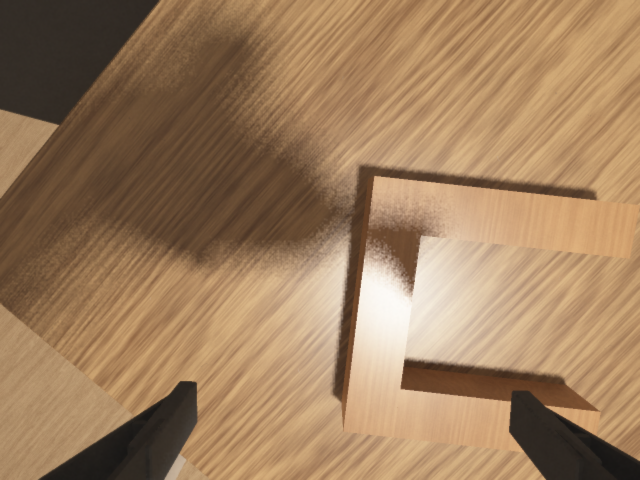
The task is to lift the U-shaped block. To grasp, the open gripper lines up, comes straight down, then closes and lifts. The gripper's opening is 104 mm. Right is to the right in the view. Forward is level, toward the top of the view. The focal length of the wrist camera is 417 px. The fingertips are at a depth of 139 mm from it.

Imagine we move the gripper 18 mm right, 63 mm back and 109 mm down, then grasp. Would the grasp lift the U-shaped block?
No.

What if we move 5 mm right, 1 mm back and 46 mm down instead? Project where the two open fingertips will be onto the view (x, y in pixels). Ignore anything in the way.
(240, 354) and (475, 360)

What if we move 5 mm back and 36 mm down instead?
(223, 372) and (471, 379)

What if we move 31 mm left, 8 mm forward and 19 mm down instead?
(130, 357) and (404, 365)

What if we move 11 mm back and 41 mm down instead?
(227, 381) and (467, 387)

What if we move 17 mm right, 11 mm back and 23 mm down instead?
(260, 400) and (527, 408)

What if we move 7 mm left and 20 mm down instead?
(195, 376) and (468, 384)

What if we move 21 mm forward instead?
(195, 341) and (512, 350)
